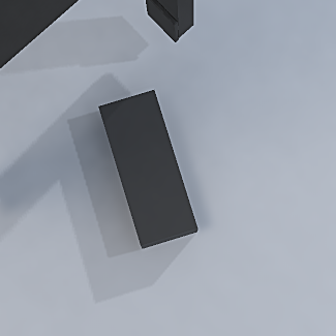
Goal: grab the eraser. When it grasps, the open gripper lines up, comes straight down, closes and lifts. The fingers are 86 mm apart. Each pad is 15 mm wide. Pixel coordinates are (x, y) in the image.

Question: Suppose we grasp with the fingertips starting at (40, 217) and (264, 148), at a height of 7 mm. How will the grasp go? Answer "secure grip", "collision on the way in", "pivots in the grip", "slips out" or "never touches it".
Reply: secure grip
